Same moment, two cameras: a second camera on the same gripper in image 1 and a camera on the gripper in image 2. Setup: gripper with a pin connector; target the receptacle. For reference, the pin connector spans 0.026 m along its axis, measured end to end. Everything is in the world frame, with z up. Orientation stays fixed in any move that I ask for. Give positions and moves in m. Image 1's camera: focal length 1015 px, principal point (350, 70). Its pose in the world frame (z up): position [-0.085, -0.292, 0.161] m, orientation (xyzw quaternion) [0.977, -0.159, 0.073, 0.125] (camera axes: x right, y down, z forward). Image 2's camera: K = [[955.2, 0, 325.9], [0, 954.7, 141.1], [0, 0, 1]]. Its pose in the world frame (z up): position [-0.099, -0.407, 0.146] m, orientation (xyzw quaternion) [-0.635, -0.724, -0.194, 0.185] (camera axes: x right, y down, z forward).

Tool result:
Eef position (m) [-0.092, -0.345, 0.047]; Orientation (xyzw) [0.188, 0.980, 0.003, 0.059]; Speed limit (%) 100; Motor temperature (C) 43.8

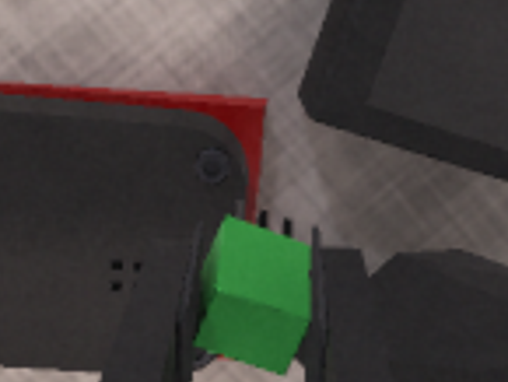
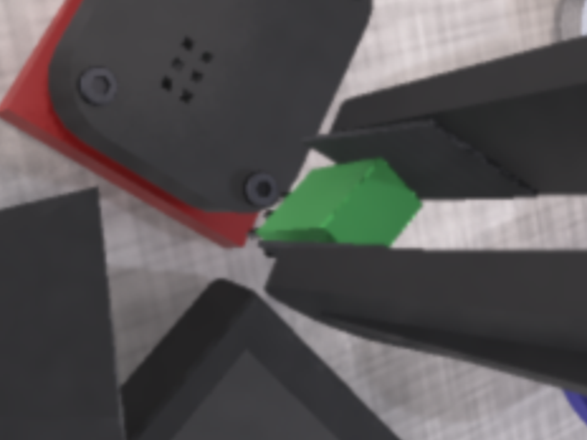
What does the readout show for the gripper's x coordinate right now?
-0.092
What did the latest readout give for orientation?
[0.188, 0.980, 0.003, 0.059]
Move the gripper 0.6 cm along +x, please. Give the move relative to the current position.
[0.006, 0.000, 0.000]
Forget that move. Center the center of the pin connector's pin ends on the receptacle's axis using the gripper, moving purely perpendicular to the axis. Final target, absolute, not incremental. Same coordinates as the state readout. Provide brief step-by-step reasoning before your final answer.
Now at [-0.092, -0.345, 0.047]
Move by [-0.022, -0.008, -0.002]
x: -0.092 - 0.022 = -0.114
y: -0.345 - 0.008 = -0.353
z: 0.047 - 0.002 = 0.045
So: [-0.114, -0.353, 0.045]
